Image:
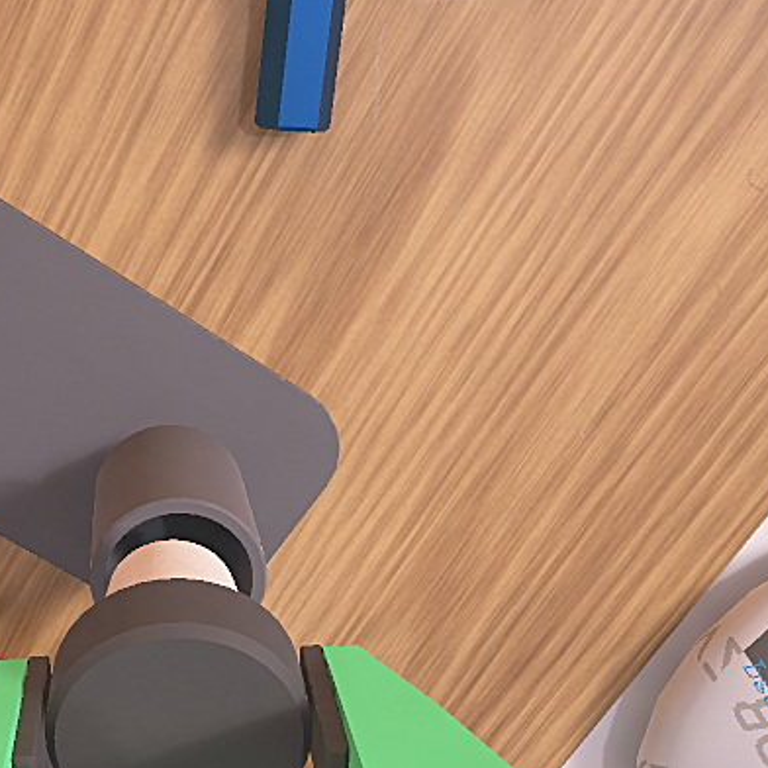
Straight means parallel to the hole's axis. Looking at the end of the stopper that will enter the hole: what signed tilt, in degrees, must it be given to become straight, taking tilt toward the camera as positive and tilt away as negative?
-2°
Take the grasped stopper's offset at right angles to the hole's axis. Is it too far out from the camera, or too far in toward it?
Too far in toward the camera, 1.9 mm.
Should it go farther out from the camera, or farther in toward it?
Farther out from the camera, 1.9 mm.
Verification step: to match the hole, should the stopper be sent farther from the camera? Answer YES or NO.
YES
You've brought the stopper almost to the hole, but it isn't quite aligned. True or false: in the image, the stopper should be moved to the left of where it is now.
False
